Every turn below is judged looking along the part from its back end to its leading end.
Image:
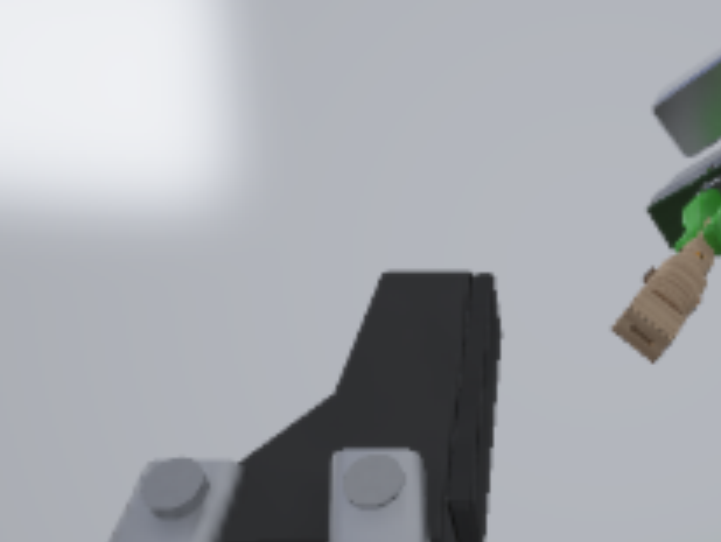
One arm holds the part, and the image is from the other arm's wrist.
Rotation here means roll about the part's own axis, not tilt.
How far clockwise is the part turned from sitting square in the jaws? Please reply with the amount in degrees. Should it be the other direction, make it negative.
21
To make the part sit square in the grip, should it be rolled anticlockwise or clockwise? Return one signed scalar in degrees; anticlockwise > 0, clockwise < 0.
21
